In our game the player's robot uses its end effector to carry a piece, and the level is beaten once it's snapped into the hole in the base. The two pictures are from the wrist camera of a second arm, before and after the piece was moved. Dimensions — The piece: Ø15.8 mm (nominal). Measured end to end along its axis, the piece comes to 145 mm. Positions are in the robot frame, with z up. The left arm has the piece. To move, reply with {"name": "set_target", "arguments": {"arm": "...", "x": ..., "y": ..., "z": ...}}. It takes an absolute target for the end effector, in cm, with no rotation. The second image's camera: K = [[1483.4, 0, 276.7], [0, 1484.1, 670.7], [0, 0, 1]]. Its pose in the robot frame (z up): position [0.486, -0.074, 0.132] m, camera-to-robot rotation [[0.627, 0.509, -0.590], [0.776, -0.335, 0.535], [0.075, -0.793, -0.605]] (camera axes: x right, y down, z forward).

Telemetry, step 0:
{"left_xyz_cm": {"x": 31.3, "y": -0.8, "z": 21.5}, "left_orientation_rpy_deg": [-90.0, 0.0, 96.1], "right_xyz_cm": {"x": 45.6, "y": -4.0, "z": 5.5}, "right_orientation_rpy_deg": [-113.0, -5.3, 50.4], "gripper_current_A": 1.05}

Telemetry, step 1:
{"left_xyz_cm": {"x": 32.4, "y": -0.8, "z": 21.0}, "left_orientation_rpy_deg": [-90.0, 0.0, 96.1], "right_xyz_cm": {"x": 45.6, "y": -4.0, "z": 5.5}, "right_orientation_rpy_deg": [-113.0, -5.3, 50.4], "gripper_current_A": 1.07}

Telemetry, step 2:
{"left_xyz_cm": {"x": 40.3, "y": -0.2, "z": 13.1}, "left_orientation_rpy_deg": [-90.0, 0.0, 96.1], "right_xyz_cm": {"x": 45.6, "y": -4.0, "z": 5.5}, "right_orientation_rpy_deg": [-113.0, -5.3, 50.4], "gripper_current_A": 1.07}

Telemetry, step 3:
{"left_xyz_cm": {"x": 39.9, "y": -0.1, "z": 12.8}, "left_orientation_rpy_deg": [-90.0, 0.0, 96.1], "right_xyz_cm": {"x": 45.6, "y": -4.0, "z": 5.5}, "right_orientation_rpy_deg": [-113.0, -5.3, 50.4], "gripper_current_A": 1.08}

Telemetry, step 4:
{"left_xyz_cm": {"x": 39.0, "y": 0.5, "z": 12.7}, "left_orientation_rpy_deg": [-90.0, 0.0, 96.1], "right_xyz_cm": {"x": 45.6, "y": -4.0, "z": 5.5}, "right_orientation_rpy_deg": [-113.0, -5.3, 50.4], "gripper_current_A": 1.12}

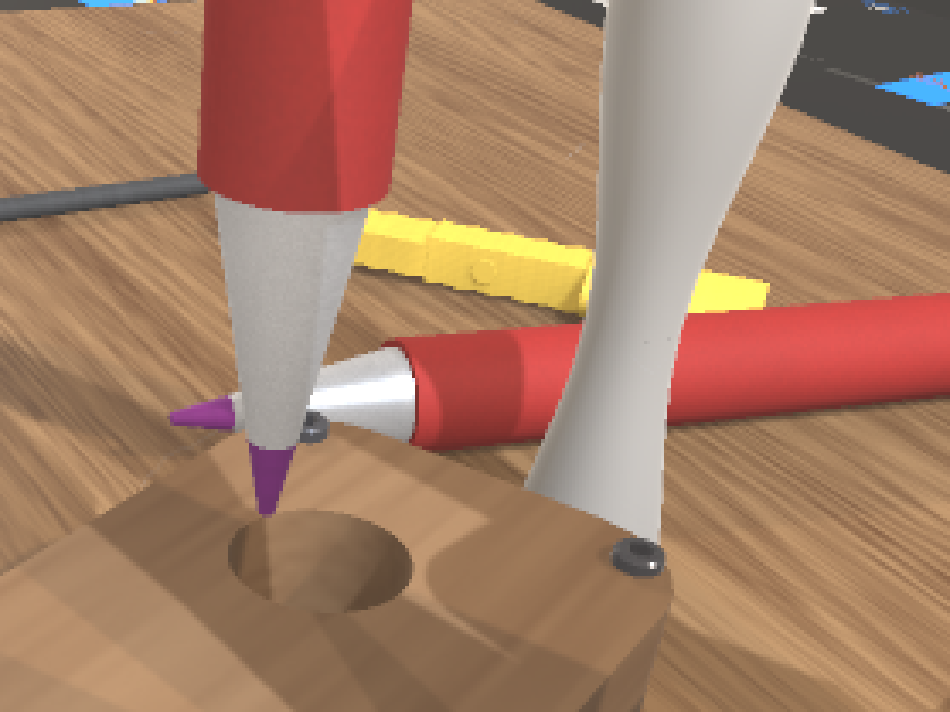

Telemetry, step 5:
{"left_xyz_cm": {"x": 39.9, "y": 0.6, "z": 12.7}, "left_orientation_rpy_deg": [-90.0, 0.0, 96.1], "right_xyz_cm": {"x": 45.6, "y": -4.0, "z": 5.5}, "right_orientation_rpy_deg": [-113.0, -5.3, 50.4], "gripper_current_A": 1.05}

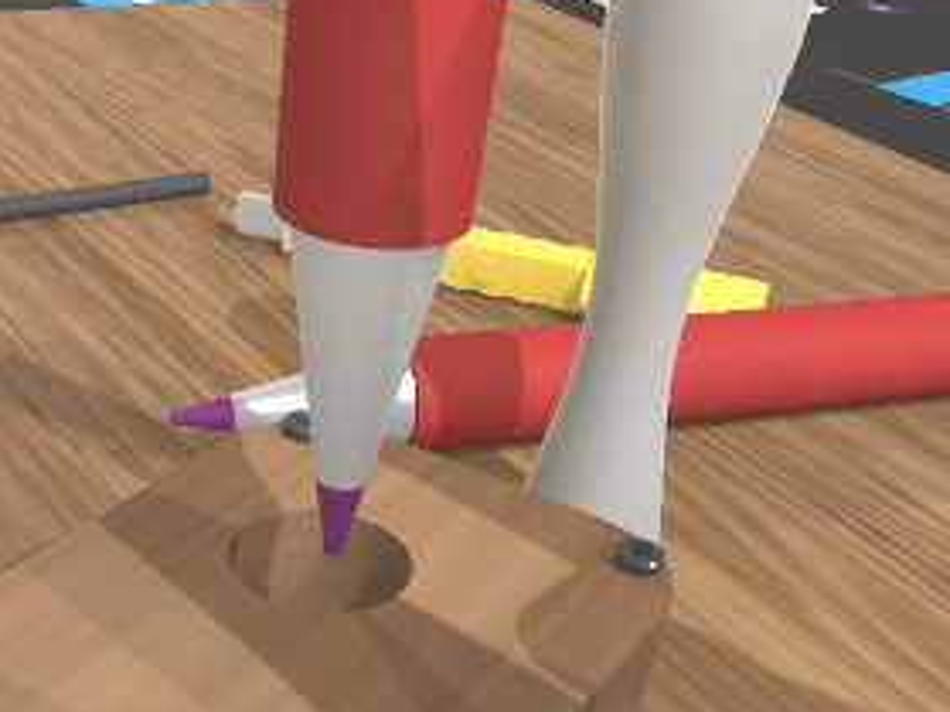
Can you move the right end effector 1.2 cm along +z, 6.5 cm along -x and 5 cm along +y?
{"name": "set_target", "arguments": {"arm": "right", "x": 39.1, "y": 1.0, "z": 6.7}}

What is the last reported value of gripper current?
1.05 A

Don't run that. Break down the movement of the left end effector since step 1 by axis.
{"x": 7.5, "y": 1.4, "z": -8.3}
